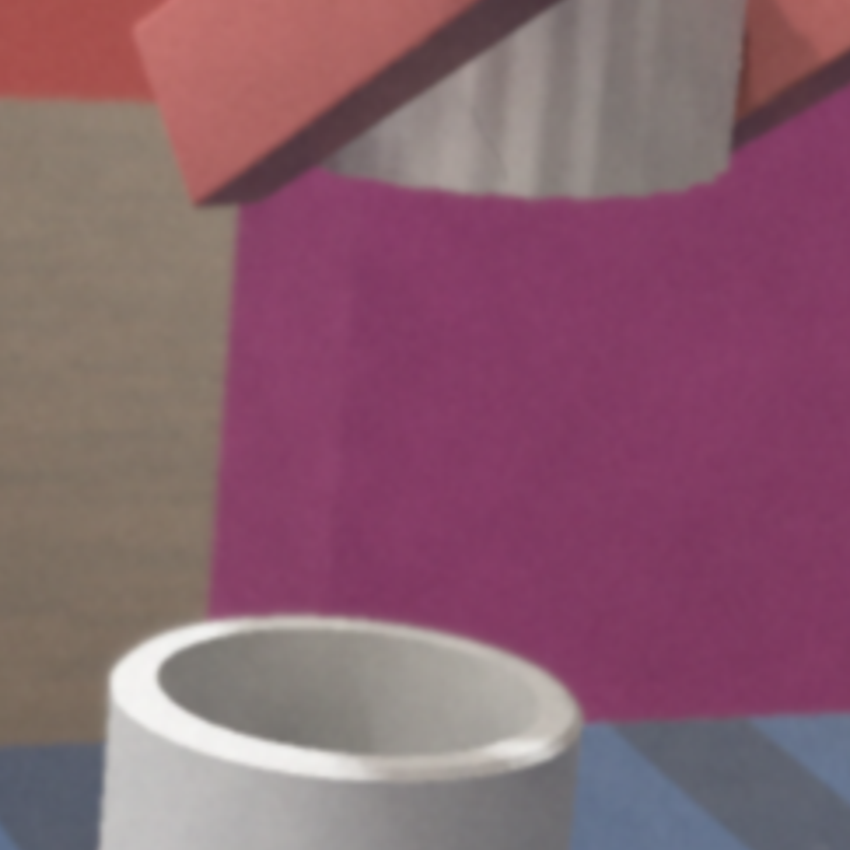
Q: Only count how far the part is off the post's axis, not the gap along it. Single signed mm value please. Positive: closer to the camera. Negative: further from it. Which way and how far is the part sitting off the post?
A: -6.7
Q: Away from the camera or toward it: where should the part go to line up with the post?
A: Toward it
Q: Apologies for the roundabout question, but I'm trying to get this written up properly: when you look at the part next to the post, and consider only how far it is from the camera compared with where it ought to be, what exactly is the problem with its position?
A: It's too far from the camera
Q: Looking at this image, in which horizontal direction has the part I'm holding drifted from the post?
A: To the right.
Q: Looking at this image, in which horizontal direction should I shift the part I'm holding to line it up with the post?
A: To the left.
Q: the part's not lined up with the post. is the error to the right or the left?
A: to the right
